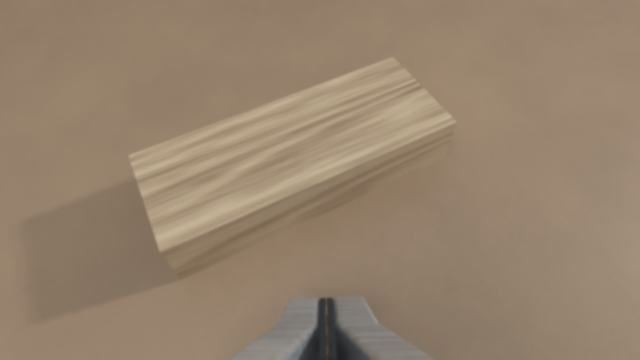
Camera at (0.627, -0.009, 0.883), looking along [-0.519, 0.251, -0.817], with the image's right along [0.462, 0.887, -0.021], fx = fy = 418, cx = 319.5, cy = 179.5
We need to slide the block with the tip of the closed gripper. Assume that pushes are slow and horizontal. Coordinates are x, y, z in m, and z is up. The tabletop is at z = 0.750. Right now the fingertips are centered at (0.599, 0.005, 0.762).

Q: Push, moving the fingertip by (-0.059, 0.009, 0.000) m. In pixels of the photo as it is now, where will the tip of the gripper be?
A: (271, 177)

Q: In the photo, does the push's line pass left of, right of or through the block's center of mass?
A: Left of it

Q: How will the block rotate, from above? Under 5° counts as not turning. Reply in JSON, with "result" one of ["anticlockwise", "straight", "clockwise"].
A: {"result": "clockwise"}
